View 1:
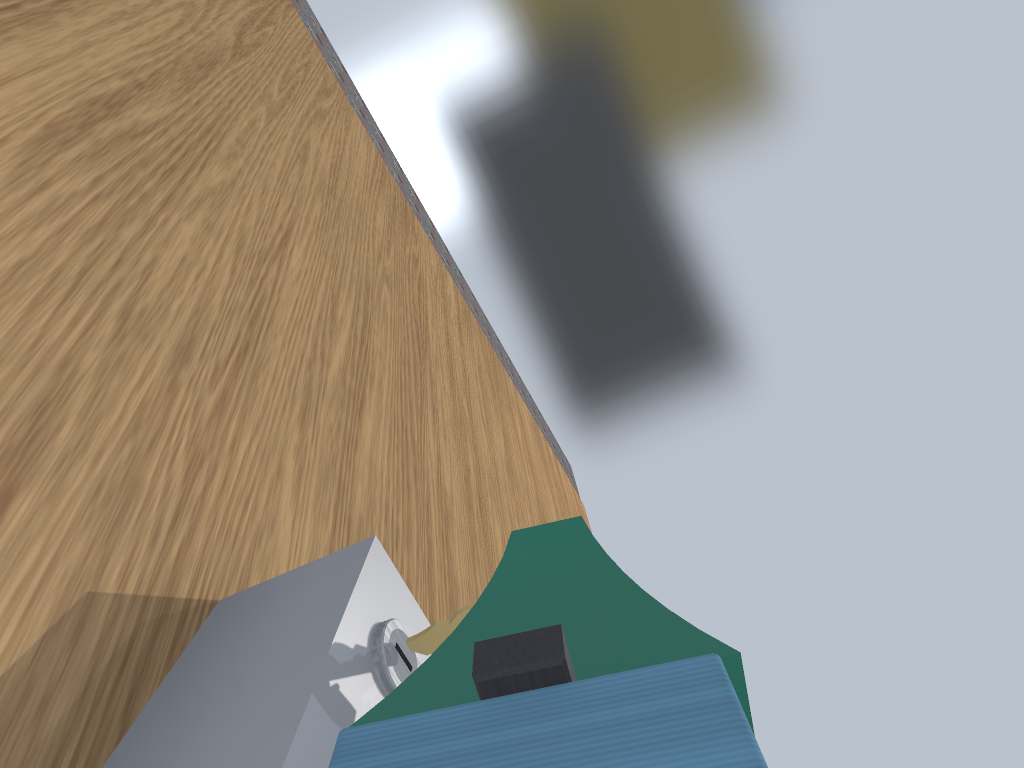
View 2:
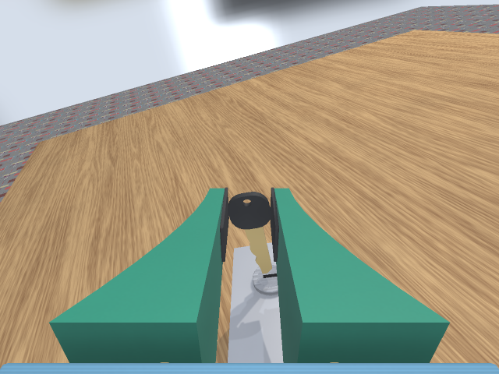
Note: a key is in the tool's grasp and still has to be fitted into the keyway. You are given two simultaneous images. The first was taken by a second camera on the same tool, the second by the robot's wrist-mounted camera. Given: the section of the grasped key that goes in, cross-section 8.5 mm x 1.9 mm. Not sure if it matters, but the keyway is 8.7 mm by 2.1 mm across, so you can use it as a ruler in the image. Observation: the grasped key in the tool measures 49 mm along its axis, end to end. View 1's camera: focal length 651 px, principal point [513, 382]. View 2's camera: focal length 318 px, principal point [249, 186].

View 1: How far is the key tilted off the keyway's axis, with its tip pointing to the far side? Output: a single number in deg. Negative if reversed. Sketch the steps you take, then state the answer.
If it were straight, the key would be seen about 65° from end-on
It's seen about 65° from end-on
Its tail end leans 65 - 65 = 0°
Final answer: 0

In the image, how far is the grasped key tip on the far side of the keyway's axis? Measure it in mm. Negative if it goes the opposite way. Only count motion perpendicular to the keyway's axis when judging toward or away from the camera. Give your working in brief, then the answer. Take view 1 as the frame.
View 1: tip at [409, 644], keyway at [403, 657]
View 2: tip at [264, 272], keyway at [271, 275]
Let g be the gap along the axis, d the offset away from view 1's camera, and s the offset downward in view 1
s ≈ -2.5 mm
In view 1 it looks 2.1 mm out along the axis: 0.9 g + 0.43 d = 2.1
In view 2 it looks -2.8 mm across the axis (right is positive): 0.66 d + 0.75 s = -2.8
Solving: g = 3.0 mm, d = -1.4 mm
Final answer: -1.4
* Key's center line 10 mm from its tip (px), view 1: [444, 631]
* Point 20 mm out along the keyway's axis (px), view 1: [473, 630]
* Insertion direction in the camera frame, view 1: [-0.90, 0.40, 0.15]
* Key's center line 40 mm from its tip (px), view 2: [249, 211]
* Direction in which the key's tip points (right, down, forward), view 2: [0.20, 0.82, 0.54]
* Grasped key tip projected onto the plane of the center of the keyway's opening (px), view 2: [265, 276]
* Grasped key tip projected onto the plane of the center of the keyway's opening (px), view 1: [398, 648]
